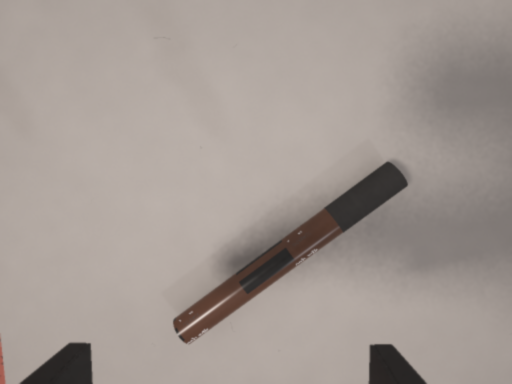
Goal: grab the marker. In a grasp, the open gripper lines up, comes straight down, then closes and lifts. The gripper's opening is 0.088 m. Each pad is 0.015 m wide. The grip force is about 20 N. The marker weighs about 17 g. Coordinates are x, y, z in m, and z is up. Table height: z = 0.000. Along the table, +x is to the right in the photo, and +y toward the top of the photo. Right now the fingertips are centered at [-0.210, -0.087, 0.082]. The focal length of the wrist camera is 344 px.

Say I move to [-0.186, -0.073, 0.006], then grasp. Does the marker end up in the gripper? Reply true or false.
true

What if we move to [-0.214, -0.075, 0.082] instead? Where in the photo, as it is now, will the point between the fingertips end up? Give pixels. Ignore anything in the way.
[218, 328]

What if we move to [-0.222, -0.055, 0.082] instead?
[191, 269]

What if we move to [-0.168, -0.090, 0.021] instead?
[326, 299]

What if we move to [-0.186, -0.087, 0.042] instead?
[293, 312]
